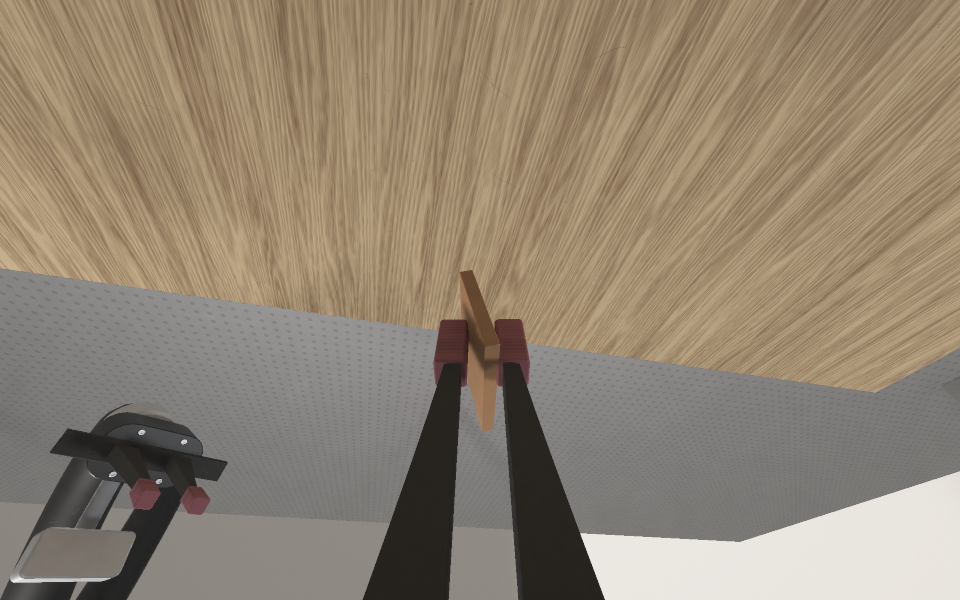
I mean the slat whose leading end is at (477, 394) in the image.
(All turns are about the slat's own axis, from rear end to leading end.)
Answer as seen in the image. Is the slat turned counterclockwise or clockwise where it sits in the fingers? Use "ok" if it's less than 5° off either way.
counterclockwise
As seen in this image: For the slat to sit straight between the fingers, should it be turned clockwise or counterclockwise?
clockwise
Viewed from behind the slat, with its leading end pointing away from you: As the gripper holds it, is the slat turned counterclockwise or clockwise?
counterclockwise
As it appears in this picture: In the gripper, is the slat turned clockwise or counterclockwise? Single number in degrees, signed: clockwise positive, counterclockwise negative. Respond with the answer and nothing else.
-14
